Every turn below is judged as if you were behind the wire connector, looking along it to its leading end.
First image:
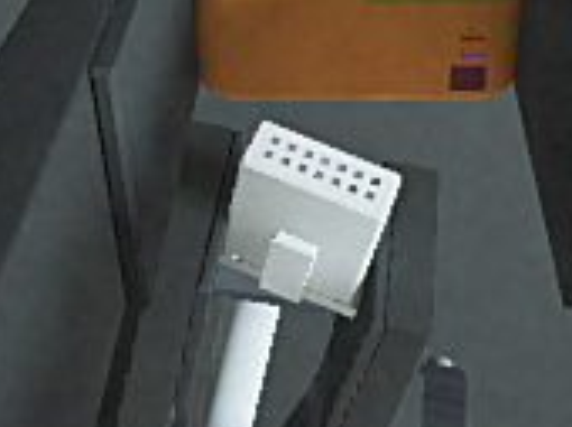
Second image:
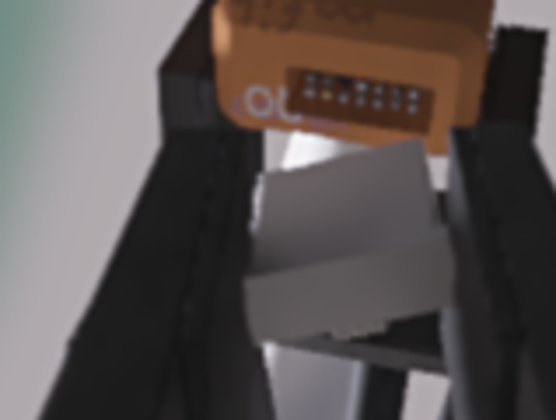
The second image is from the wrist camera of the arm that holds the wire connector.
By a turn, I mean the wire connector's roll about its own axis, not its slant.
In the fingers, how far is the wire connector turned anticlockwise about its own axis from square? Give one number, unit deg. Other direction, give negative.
13
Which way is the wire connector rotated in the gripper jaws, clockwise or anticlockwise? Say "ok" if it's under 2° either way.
anticlockwise
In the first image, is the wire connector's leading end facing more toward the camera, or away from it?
toward
